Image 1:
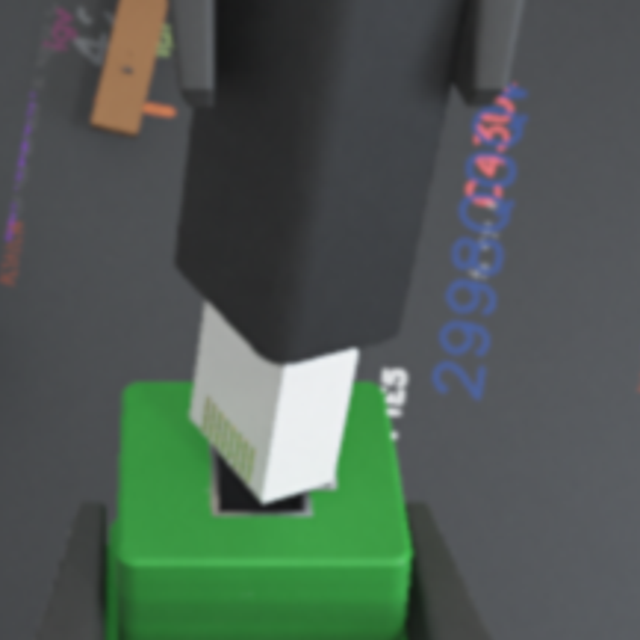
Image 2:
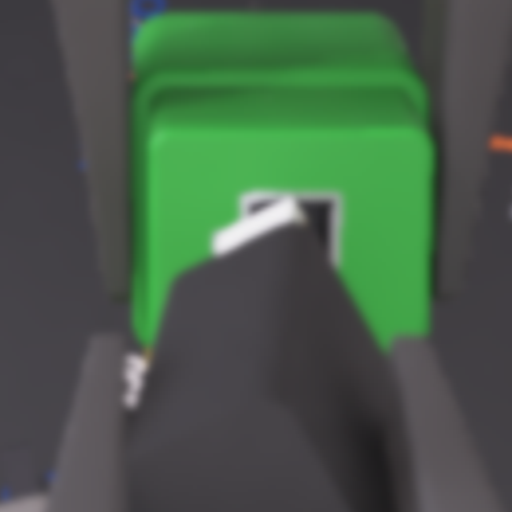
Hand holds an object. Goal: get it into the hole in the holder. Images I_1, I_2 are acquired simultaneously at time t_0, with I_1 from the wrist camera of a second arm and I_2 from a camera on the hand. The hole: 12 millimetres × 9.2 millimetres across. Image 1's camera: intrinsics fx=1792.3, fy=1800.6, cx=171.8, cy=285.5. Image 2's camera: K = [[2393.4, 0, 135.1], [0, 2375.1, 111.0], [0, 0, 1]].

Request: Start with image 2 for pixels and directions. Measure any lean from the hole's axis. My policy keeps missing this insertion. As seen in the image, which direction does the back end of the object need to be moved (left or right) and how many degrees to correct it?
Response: Right, 6 degrees
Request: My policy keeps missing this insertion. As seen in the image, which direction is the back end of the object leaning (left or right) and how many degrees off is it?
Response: Left, 6 degrees
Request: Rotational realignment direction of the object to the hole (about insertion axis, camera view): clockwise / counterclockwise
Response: clockwise
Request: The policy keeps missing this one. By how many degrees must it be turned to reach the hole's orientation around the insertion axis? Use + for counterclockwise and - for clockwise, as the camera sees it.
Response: -29°
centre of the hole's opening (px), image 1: (258, 464)
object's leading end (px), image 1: (259, 451)
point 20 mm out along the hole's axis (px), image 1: (265, 259)
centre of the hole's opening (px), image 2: (290, 269)
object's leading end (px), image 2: (291, 274)
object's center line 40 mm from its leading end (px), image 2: (264, 462)
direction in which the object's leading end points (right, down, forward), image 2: [0.11, -0.24, 0.96]
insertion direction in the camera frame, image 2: [0.00, -0.24, 0.97]
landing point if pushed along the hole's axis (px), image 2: (290, 269)
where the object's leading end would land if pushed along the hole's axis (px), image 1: (258, 464)
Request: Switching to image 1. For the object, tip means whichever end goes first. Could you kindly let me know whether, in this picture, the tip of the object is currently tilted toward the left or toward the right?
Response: The tip is tilted toward the left.
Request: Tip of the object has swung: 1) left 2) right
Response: 1
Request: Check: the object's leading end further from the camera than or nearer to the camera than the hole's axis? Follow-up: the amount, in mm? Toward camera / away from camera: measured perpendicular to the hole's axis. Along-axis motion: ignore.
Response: 0.0 mm
